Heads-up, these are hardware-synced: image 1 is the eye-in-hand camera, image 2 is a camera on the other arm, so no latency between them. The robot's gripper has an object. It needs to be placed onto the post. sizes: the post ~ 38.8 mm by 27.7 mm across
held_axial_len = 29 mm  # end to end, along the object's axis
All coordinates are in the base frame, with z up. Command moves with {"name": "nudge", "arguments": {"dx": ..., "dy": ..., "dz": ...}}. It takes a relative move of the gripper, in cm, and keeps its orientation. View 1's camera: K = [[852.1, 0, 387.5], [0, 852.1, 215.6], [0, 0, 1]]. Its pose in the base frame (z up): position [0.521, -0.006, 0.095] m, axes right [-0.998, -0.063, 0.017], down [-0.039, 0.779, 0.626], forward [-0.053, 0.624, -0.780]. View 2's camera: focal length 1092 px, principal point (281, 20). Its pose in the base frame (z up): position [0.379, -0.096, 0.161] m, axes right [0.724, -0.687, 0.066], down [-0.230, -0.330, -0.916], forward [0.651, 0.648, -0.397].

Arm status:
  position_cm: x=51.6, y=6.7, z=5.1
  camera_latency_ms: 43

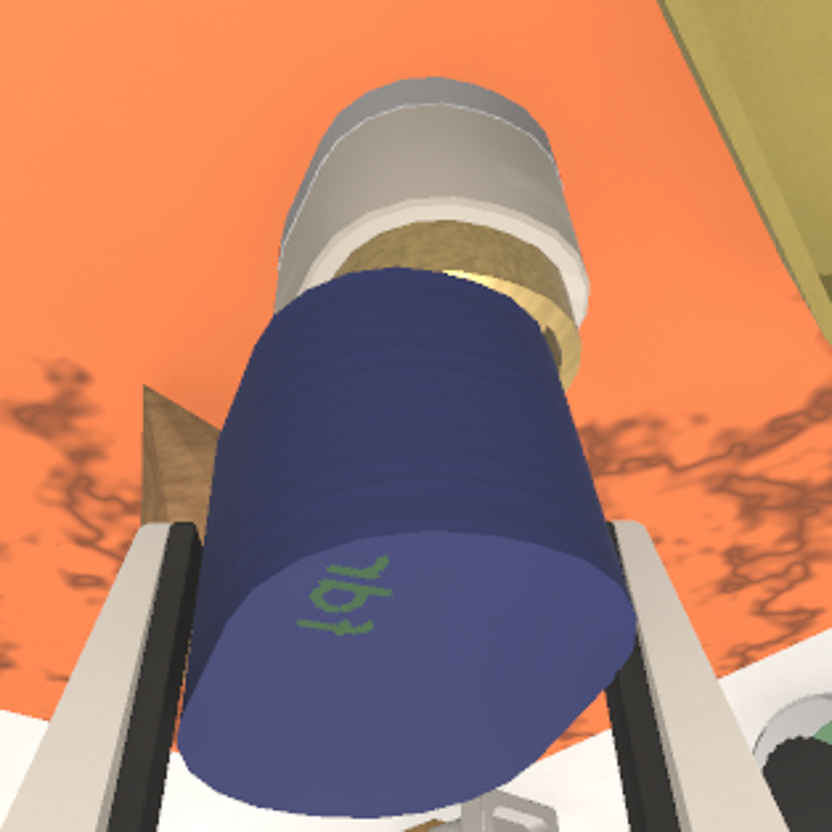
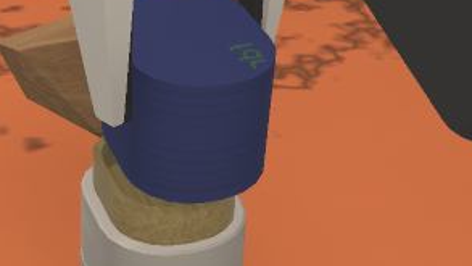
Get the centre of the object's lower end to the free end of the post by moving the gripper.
{"name": "nudge", "arguments": {"dx": -0.5, "dy": 0.0, "dz": -0.3}}
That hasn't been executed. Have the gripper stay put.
{"name": "nudge", "arguments": {"dx": 0.0, "dy": 0.0, "dz": 0.0}}
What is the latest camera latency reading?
43 ms
